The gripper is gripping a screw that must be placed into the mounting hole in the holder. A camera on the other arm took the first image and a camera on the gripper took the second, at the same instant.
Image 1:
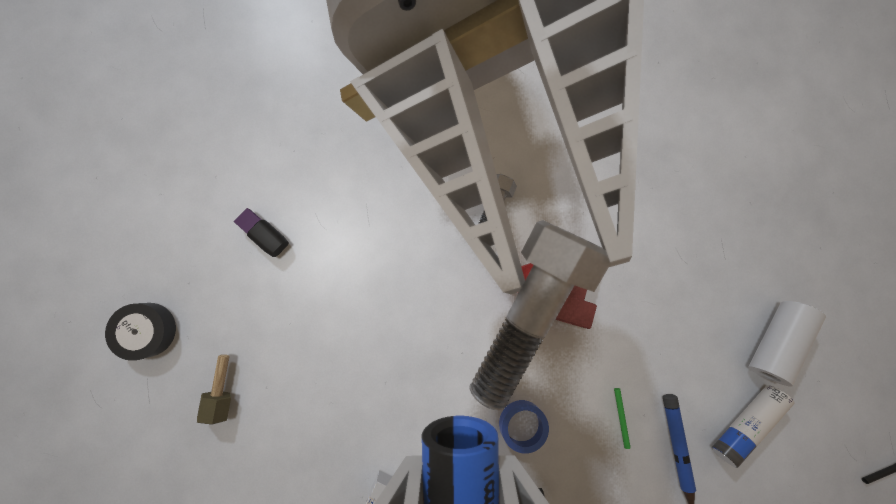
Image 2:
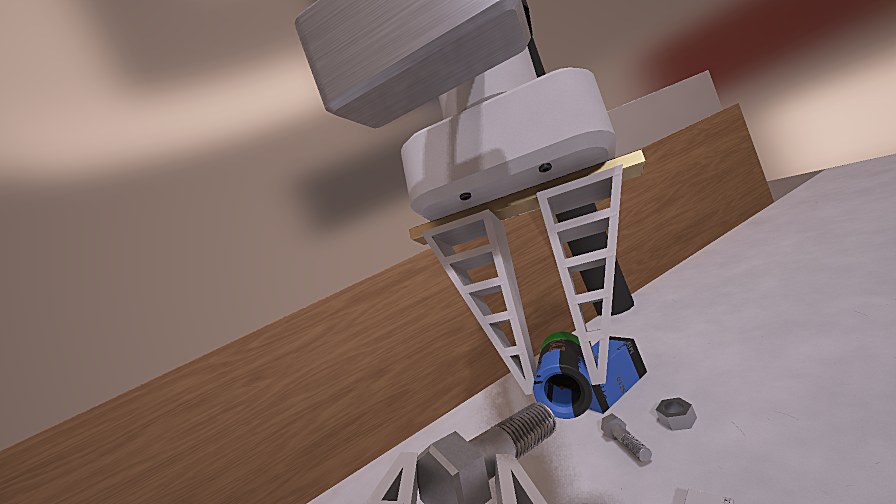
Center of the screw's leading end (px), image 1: [486, 396]
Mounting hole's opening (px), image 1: [459, 432]
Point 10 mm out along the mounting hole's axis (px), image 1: [458, 397]
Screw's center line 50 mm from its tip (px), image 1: [571, 241]
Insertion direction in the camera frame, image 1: [0.02, 1.00, 0.04]
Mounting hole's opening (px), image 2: [562, 392]
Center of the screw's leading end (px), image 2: [542, 418]
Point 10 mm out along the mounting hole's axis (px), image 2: [561, 405]
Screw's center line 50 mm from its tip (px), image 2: [440, 484]
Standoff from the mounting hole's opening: 8 mm
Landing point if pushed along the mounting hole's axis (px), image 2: [544, 407]
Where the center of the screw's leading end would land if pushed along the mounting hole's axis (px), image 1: [487, 424]
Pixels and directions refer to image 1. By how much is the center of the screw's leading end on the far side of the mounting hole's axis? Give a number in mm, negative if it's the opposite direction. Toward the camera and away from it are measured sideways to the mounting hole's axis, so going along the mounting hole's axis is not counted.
5
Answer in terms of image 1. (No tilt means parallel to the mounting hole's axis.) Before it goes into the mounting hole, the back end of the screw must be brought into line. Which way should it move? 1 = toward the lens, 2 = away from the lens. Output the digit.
2
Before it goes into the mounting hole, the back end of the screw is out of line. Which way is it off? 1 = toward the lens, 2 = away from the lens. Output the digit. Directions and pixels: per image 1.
1
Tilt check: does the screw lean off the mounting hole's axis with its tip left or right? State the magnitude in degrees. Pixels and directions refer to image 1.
Left, 27°
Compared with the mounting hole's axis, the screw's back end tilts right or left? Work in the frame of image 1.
Right
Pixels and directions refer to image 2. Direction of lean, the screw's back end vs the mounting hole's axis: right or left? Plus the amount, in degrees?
Left, 28°
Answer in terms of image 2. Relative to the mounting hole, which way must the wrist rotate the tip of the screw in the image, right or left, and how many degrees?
Left, 28 degrees
